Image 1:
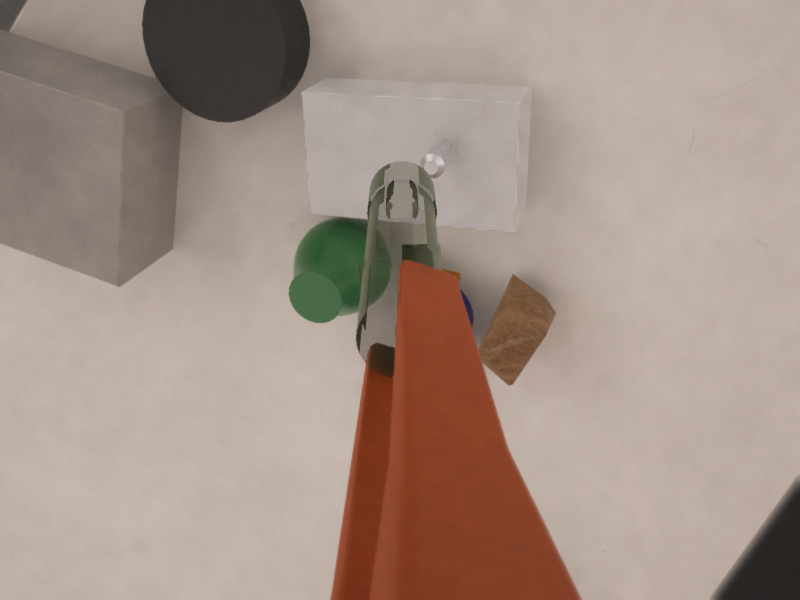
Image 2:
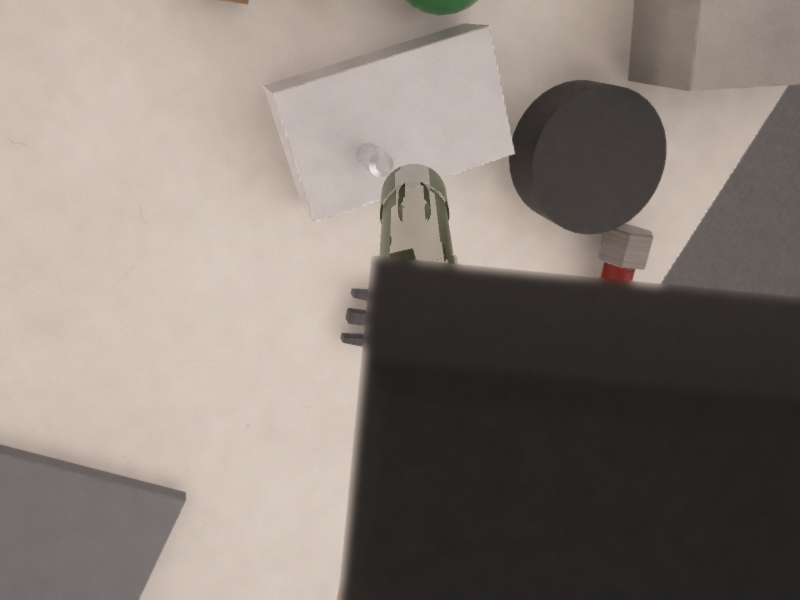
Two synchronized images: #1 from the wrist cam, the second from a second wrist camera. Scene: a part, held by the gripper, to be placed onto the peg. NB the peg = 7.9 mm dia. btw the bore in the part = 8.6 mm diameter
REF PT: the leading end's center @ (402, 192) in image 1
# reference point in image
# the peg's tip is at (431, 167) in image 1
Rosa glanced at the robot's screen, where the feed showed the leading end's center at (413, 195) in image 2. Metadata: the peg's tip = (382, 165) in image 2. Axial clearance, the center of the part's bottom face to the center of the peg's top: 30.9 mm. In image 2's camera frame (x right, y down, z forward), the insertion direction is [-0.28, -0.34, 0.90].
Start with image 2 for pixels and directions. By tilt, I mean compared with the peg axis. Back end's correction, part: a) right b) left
a
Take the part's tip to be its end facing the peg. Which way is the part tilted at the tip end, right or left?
Right
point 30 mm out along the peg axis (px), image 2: (410, 186)
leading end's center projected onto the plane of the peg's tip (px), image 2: (384, 173)
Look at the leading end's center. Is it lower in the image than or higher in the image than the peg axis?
lower
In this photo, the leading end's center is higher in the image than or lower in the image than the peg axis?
lower
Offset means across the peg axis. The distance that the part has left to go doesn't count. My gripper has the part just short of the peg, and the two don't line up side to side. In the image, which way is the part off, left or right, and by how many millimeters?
Right, 0.6 mm
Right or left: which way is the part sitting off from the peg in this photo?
right
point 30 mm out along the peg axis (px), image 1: (403, 199)
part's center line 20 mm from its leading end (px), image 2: (414, 220)
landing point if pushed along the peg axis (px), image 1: (431, 160)
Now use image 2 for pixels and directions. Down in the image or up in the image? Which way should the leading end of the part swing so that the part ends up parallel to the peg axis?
down
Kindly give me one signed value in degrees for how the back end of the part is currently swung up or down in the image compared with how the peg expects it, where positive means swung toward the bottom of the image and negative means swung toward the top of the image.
+5°
